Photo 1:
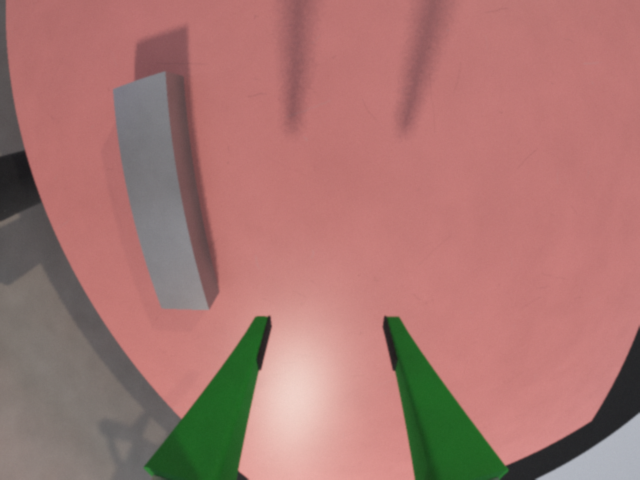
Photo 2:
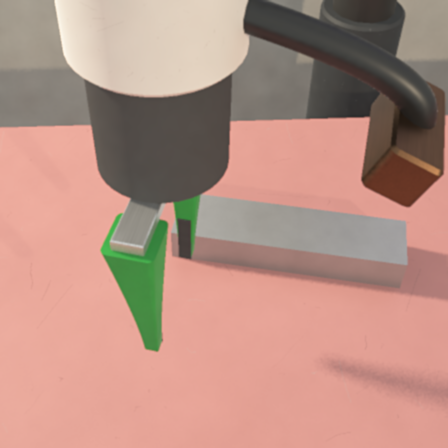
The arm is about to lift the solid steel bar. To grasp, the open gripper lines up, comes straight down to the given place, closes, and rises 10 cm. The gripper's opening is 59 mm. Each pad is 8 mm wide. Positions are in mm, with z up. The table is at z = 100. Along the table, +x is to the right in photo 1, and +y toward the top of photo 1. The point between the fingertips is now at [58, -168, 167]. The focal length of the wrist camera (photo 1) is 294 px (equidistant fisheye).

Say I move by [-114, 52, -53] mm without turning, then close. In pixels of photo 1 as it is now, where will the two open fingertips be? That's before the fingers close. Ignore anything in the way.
[129, 203] and [198, 199]

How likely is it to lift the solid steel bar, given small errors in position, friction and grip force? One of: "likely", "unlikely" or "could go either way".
likely

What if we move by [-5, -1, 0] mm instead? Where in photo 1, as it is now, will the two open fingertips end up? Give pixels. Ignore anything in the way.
[261, 321] and [372, 322]

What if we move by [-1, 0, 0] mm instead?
[269, 320] and [381, 321]

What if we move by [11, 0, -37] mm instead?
[298, 285] and [390, 285]

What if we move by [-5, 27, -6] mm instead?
[260, 271] and [378, 271]
